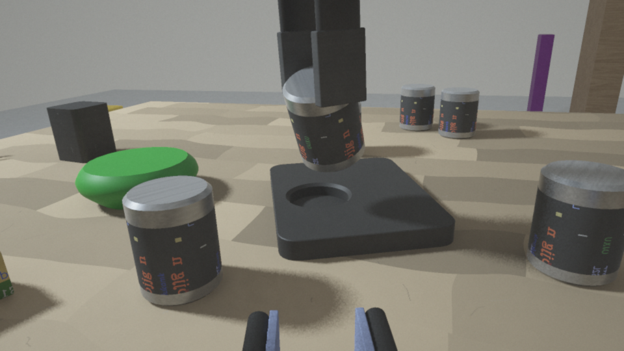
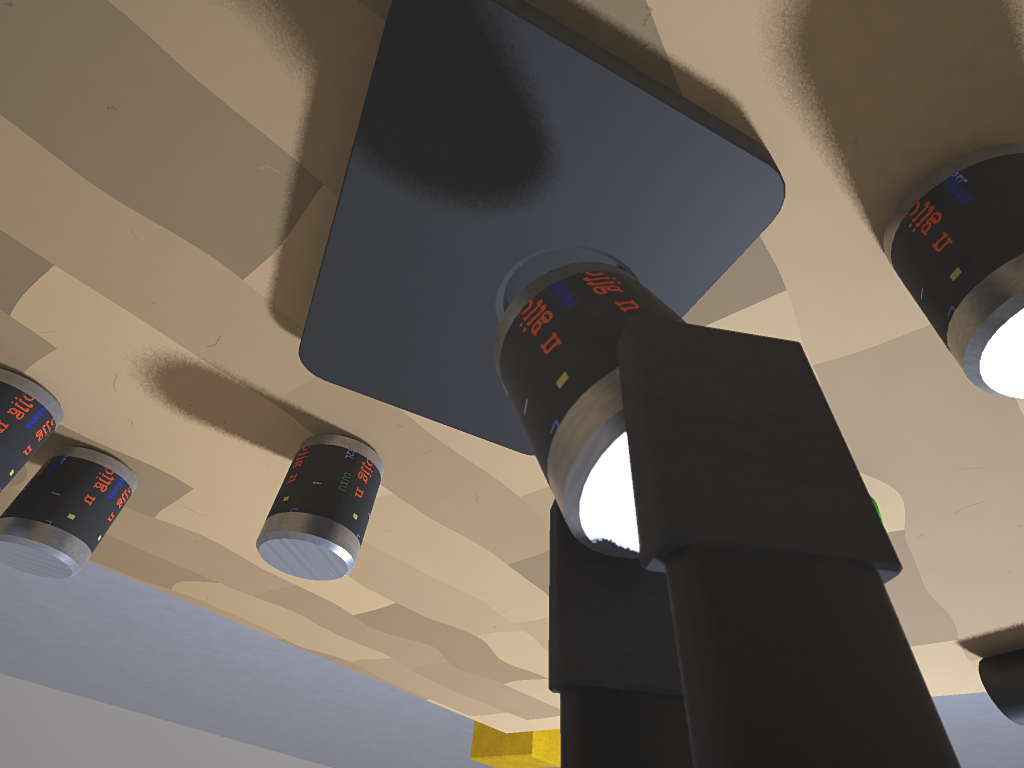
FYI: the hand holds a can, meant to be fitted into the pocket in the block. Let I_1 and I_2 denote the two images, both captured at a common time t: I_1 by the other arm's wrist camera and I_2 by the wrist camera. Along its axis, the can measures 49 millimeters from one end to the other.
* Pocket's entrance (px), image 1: (318, 194)
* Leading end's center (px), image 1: (333, 153)
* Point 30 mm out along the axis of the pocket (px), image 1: (317, 149)
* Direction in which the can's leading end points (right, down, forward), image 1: [0.21, 0.73, 0.65]
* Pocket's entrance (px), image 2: (569, 310)
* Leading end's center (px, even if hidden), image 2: (572, 337)
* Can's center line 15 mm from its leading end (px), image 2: (597, 371)
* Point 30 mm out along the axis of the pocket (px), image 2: (566, 384)
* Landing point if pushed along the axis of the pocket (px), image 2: (574, 259)
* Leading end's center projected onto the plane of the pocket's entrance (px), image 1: (334, 202)

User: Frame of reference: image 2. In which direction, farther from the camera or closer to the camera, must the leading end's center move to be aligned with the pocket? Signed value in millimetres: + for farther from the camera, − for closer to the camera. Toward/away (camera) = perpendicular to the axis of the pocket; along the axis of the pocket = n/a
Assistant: +17.2

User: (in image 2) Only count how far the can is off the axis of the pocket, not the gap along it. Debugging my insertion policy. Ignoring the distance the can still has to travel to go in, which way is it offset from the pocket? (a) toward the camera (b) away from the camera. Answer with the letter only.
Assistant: a

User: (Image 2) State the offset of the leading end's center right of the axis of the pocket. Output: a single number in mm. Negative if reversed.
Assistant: +1.0

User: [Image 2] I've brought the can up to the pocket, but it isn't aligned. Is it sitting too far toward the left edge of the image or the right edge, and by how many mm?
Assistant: The right edge, 1.0 mm

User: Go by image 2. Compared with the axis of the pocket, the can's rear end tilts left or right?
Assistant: Right

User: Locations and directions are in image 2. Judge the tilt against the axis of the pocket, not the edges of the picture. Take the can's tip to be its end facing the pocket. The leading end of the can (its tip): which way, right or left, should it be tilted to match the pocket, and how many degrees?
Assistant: Right, 21°

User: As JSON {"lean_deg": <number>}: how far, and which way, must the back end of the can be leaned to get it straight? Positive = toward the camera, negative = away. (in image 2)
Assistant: {"lean_deg": -11}

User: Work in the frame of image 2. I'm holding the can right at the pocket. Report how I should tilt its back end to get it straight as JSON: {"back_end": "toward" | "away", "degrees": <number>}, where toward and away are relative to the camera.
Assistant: {"back_end": "away", "degrees": 11}
